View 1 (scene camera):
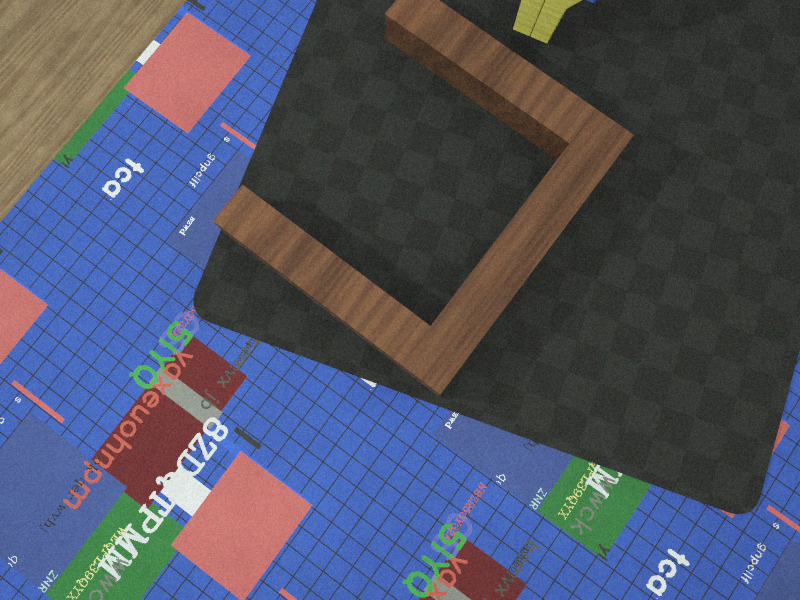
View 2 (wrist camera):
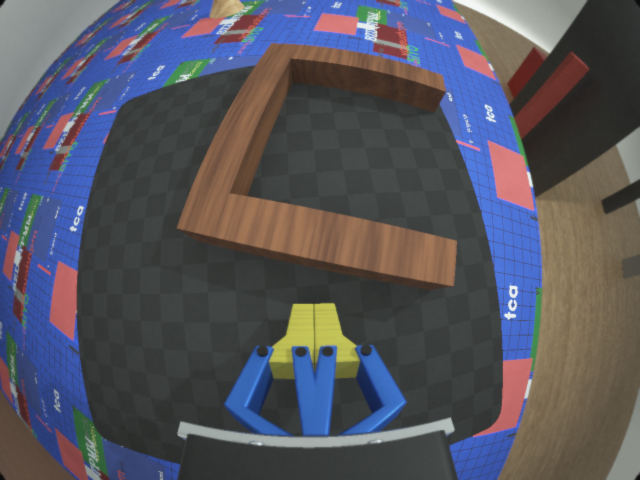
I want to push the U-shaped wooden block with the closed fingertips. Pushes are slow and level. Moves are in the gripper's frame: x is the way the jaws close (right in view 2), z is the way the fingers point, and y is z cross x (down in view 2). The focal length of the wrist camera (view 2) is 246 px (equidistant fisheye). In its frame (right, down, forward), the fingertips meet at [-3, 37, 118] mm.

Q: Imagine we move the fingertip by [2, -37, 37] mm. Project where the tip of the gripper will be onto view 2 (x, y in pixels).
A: [316, 214]

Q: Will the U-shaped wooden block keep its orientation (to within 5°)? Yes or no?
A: Yes

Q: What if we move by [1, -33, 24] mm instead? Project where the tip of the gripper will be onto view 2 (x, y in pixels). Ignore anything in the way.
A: [315, 230]

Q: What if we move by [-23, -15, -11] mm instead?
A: [260, 307]
